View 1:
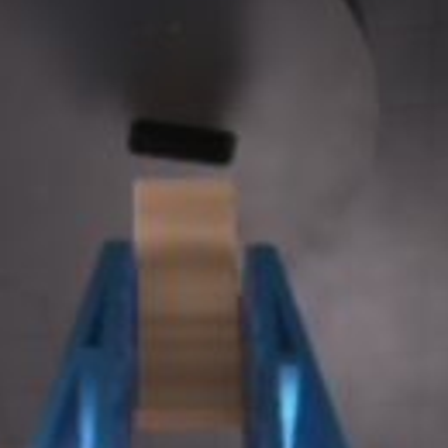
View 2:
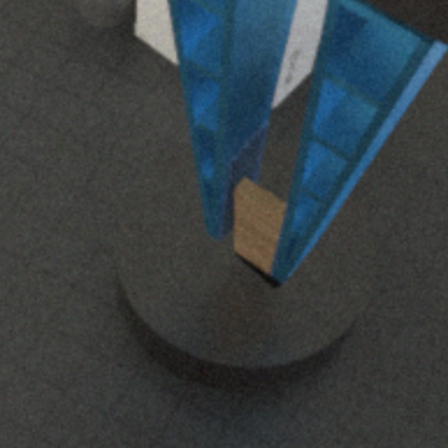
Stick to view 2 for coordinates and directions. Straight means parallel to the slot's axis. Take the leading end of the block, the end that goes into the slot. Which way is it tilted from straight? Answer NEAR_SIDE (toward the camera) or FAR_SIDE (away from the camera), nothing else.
FAR_SIDE
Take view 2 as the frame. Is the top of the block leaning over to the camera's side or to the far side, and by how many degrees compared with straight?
To the camera's side, 10 degrees.
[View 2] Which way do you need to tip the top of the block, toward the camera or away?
away
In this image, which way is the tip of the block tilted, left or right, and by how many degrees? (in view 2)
Right, 4 degrees
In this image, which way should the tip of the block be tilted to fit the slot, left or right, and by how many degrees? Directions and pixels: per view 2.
Left, 4 degrees
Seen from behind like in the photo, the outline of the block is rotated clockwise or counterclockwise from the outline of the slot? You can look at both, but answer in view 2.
counterclockwise
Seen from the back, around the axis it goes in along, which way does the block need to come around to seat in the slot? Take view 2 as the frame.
Clockwise
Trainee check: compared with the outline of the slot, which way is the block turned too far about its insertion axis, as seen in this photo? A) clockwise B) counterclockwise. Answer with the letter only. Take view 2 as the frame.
B
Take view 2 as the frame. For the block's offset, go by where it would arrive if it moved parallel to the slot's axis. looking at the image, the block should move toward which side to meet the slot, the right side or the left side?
the right side
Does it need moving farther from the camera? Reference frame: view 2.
Yes.
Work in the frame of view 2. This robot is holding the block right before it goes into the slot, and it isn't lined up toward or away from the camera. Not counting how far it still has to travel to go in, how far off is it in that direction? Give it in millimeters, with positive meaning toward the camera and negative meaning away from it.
+3 mm
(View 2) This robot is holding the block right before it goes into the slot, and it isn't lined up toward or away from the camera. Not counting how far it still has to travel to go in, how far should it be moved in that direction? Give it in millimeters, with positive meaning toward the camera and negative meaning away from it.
-3 mm
